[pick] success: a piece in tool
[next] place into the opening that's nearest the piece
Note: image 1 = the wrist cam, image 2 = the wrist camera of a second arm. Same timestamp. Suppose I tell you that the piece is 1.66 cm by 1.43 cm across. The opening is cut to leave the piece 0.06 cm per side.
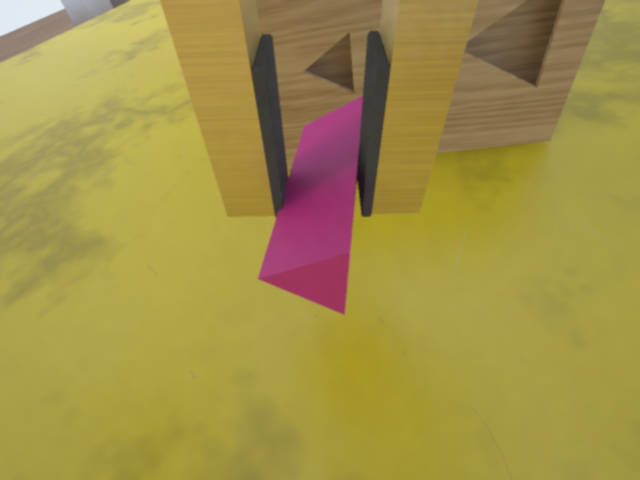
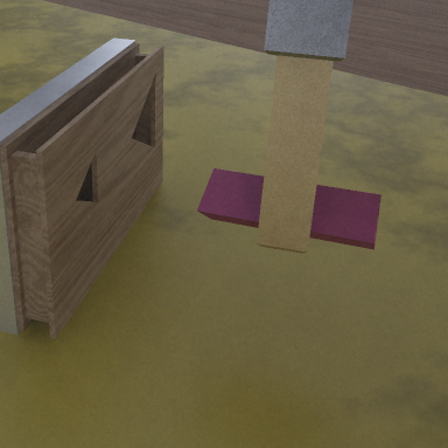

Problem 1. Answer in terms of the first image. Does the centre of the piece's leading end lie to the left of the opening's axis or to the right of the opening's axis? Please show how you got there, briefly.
Tip at (342,127), opening at (335,67)
Gap along the axis ≈ 36.9 mm
Pushed straight in, it lands at (341,65)
Its miss has a component of 6.2 px to the right
Scale that way ≈ 3.15 px/mm
Offset = 6.2 / 3.15 = 2.0 mm
Answer: right
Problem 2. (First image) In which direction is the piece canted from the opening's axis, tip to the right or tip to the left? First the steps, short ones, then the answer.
Tip at (342,127)
30 mm back along its center line: (329,207)
If it were straight, that would be at (342,210)
The difference has a component of 13.8 px to the left
At about 5.19 px/mm, that's 13.8 / 5.19 = 2.7 mm
Its back end leans asin(2.7 / 30) = 5° that way, so its tip points to the right
Answer: right
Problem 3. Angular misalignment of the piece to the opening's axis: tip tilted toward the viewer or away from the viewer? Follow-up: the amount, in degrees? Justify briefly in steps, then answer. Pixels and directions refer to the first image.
Tip at (342,127)
30 mm back along its center line: (329,207)
If it were straight, that would be at (342,210)
The difference has a component of 2.6 px toward the viewer
At about 3.83 px/mm, that's 2.6 / 3.83 = 0.7 mm
Its back end leans asin(0.7 / 30) = 1° that way, so its tip points away from the viewer
Answer: away, 1°
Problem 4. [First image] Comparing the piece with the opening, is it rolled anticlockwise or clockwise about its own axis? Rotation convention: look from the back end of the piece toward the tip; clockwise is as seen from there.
clockwise
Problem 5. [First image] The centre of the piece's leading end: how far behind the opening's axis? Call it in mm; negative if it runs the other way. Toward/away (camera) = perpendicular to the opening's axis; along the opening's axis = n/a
-0.5
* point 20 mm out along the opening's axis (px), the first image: (334,97)
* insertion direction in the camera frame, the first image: [0.04, -0.76, 0.65]
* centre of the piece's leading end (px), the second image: (207,199)
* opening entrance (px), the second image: (90,184)
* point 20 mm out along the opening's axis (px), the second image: (151,194)
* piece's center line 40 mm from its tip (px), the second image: (344,223)
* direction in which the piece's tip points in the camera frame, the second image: [-0.93, -0.13, 0.34]
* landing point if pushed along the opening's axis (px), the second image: (92,180)
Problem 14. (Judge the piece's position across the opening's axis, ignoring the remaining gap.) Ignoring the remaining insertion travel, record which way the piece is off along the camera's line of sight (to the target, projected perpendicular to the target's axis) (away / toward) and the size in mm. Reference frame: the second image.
Away, 1.6 mm
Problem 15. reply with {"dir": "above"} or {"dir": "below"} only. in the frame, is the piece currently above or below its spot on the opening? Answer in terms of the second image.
{"dir": "above"}
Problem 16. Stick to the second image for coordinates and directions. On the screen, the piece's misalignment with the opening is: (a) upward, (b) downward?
(a) upward
